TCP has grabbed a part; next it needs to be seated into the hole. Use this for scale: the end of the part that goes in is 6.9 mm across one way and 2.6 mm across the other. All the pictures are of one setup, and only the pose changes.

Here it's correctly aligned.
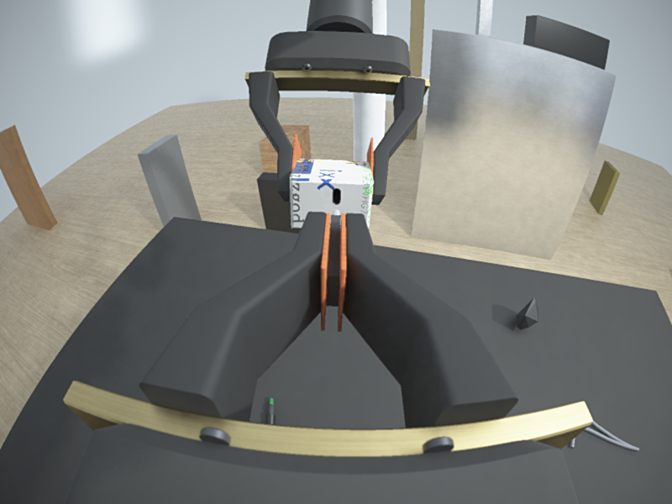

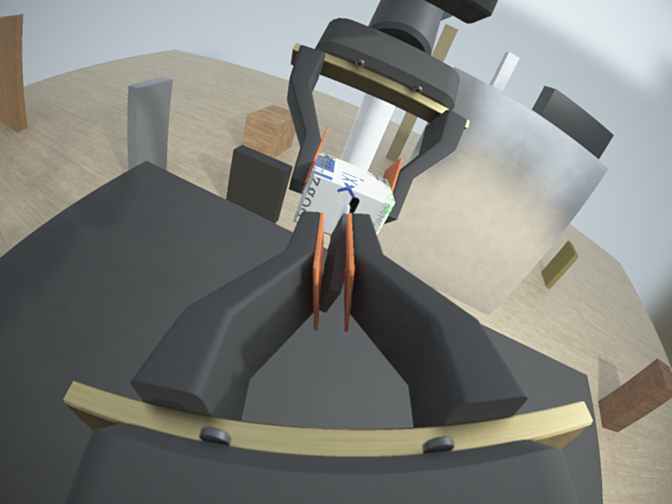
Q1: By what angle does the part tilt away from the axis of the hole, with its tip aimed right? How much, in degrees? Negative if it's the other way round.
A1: 5

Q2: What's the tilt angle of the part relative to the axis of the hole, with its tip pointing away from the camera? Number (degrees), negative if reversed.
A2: -10

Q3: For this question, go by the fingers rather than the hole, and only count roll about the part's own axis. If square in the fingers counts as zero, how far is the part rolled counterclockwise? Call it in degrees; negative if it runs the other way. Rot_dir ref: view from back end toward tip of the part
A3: -22

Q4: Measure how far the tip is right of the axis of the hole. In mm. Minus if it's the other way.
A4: -4

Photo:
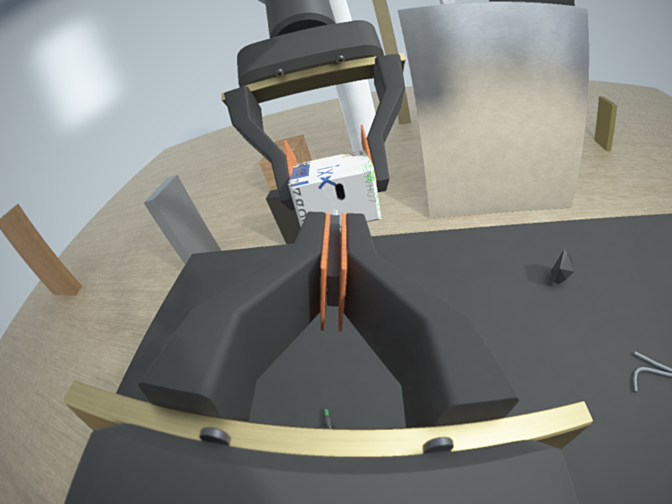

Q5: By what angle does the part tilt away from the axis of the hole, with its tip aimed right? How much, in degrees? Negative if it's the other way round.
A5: 3

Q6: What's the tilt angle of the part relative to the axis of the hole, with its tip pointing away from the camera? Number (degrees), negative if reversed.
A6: 0

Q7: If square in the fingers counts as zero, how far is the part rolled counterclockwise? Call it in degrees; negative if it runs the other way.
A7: 0

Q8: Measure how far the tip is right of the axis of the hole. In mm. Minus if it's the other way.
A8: -4

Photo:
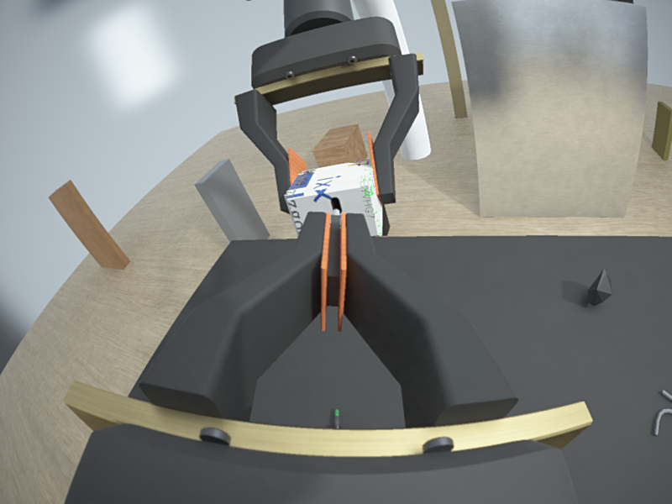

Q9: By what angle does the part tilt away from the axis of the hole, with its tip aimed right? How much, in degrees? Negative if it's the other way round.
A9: -6

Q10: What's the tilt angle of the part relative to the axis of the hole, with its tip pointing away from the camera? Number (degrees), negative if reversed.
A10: 3

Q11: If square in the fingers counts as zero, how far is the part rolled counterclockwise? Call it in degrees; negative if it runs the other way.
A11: 0

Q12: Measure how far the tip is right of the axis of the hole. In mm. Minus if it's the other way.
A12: 1

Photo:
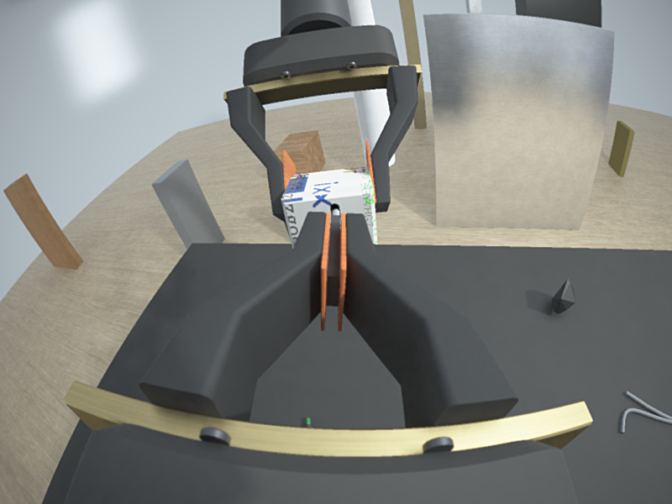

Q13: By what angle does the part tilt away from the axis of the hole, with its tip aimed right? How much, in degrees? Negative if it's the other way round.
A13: 0

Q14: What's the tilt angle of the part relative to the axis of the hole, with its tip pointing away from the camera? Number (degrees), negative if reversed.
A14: 0

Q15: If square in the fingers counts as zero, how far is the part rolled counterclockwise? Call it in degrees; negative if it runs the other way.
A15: 0

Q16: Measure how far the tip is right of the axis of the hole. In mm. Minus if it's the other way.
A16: 0

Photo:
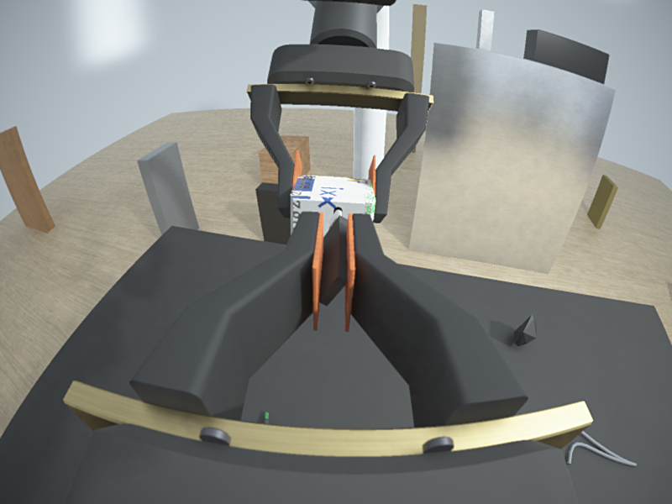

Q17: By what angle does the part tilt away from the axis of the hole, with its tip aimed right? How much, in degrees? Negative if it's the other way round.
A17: 0

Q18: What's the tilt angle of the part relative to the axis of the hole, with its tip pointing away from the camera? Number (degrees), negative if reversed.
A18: -2

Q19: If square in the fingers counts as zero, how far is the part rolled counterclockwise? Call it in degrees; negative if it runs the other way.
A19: -30

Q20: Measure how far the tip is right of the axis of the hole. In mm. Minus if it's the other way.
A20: -1

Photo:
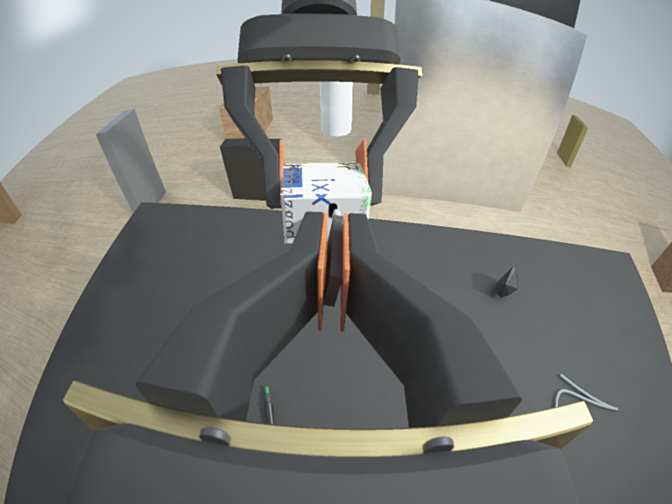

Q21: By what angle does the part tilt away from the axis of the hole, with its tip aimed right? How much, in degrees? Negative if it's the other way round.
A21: 6

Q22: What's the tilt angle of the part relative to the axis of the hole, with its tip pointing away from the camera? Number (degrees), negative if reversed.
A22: 9

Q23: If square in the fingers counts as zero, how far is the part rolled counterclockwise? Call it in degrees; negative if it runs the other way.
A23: -10

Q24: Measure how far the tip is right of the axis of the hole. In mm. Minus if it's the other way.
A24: 1
